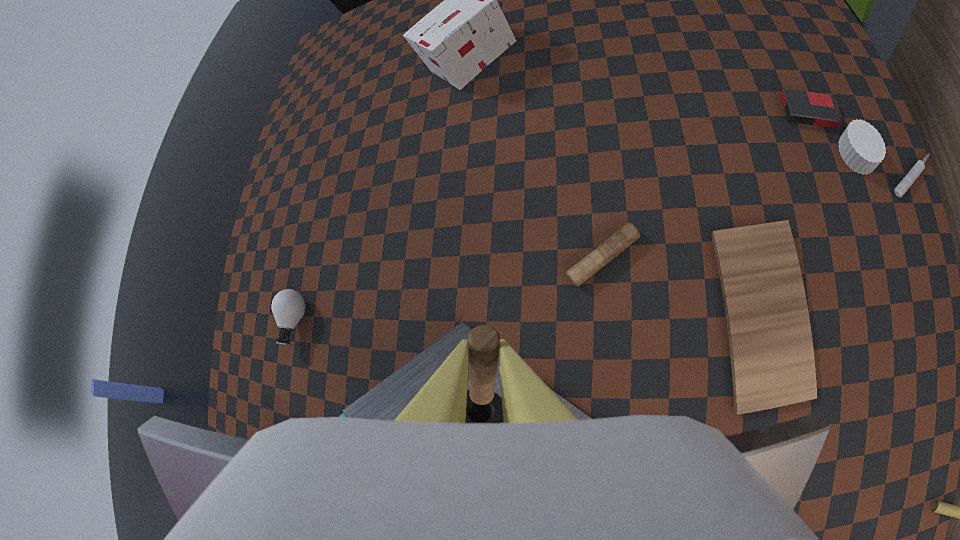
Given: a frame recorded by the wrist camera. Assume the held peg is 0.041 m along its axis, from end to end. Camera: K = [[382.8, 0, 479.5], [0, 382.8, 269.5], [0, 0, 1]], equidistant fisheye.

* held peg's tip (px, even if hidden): (481, 394)
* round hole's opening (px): (480, 410)
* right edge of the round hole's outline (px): (492, 412)
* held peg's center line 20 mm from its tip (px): (482, 370)
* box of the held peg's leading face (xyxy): [471, 385, 492, 403]
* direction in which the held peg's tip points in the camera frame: [-0.01, 0.68, 0.73]
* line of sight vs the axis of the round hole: 27 deg
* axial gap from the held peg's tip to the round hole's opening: 7.4 mm
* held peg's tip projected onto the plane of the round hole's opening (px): (480, 403)
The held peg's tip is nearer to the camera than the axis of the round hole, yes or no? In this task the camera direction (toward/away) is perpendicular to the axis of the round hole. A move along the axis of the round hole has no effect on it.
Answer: no
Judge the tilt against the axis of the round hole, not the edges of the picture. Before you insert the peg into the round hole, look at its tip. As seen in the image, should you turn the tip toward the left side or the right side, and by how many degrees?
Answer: The left side, 3 degrees
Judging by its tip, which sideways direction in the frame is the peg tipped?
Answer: Right
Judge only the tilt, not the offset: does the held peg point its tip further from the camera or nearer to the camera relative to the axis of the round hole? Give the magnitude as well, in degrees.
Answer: further, 5 deg
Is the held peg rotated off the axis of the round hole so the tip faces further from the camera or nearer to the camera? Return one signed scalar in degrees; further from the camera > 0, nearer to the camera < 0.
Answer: 5
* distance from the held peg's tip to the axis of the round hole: 3.2 mm
